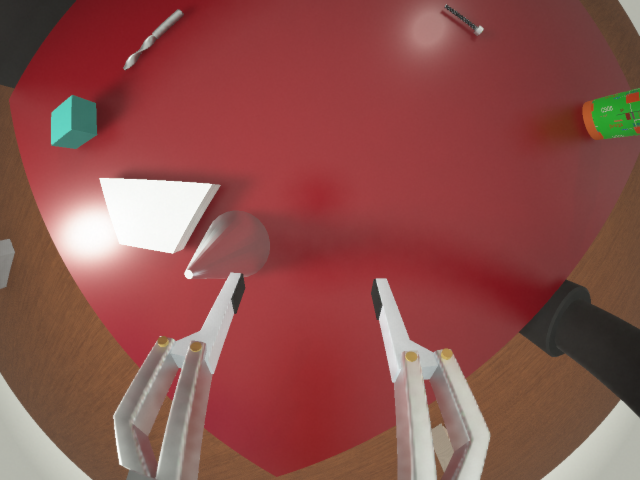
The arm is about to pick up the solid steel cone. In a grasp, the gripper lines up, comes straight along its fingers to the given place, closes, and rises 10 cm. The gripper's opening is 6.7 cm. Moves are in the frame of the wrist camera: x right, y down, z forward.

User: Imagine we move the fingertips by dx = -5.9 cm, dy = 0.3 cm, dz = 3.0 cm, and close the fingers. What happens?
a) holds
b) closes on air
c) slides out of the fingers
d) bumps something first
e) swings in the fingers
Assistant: c

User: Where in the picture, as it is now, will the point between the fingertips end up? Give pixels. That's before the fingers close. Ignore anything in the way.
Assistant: [220, 278]

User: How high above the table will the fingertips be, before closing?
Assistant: 3.8 cm

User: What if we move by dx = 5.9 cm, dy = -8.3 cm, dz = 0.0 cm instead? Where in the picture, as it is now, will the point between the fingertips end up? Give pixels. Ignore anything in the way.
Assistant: [413, 133]

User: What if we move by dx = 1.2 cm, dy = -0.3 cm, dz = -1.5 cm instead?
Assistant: [331, 282]

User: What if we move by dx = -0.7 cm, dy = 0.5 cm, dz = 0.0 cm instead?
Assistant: [293, 293]

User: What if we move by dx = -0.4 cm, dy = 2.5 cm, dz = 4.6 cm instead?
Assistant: [304, 309]

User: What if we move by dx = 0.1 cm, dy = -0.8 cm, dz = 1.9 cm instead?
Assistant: [310, 265]

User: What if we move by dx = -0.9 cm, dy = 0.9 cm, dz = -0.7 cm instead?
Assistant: [289, 303]
